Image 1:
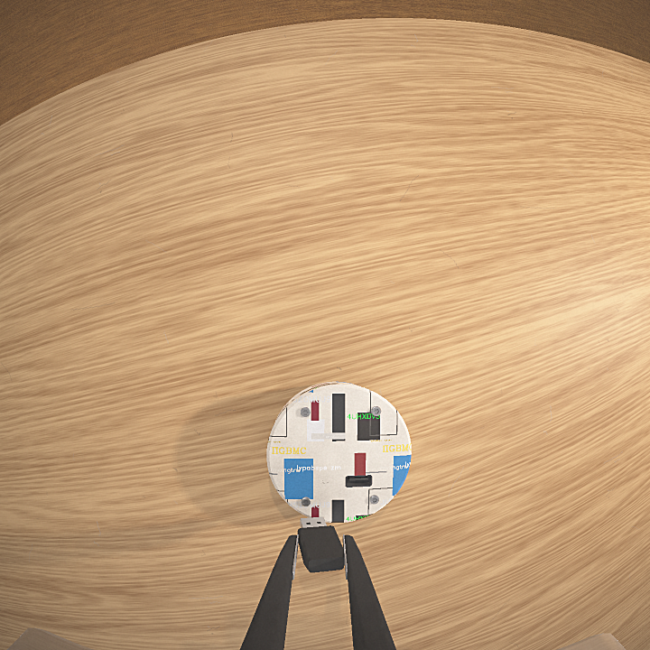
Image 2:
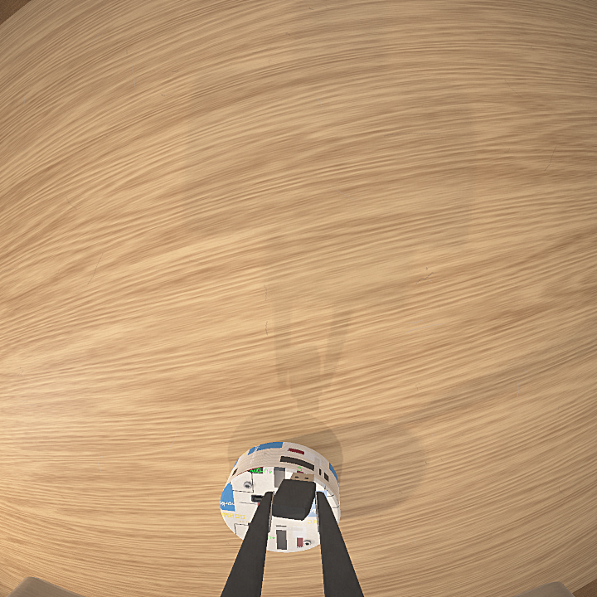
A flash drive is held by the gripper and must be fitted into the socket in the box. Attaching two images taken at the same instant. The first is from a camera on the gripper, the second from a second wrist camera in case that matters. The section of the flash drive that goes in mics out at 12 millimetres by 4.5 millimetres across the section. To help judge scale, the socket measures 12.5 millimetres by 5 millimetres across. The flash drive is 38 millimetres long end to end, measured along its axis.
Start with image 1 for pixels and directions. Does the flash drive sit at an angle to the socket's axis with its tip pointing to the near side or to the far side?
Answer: Near side
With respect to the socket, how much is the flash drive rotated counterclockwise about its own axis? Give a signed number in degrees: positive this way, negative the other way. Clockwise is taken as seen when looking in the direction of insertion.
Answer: 0
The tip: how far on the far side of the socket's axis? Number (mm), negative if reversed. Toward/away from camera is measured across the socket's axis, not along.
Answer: 14
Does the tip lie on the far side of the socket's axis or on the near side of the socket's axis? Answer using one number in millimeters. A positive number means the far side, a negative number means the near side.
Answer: 14
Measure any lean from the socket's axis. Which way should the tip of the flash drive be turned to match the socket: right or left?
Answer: Right
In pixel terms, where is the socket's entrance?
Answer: (358, 481)
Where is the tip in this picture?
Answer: (311, 521)
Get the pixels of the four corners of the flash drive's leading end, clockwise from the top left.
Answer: (299, 518), (323, 516), (323, 523), (299, 525)
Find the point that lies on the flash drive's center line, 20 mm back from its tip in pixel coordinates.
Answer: (318, 542)
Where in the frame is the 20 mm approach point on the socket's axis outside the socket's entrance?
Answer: (365, 494)
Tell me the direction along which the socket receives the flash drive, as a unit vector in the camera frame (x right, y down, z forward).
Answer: [-0.07, 0.10, 0.99]
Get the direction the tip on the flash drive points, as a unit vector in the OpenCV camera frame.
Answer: [-0.20, -0.03, 0.98]
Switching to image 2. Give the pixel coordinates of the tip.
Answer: (303, 476)
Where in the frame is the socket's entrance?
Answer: (262, 499)
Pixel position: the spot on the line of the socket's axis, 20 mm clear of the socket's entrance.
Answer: (257, 521)
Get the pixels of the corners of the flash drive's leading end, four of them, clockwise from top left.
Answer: (292, 472), (314, 474), (314, 481), (292, 478)
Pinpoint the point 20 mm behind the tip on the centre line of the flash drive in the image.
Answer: (296, 494)
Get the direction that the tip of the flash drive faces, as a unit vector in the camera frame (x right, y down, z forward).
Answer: [0.20, 0.03, 0.98]
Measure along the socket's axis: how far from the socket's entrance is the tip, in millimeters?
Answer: 2 mm
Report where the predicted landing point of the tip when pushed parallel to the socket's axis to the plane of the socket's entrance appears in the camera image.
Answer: (303, 474)
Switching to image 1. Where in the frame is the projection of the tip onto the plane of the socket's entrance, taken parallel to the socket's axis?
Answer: (311, 519)
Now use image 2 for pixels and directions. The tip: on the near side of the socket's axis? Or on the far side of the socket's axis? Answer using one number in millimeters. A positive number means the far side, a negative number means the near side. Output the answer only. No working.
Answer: -24
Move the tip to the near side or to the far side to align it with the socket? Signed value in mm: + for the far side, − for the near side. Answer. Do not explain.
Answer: 24
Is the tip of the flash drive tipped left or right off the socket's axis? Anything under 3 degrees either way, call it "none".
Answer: Right
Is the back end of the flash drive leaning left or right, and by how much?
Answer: Left, 9°
